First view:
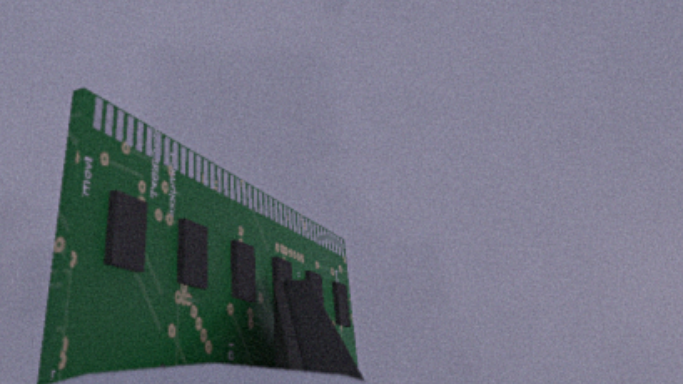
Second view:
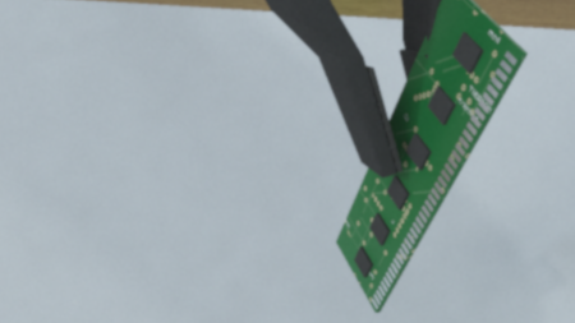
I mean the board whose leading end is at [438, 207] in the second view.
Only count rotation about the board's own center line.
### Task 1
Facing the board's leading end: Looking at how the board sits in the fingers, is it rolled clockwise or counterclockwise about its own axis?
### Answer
Clockwise
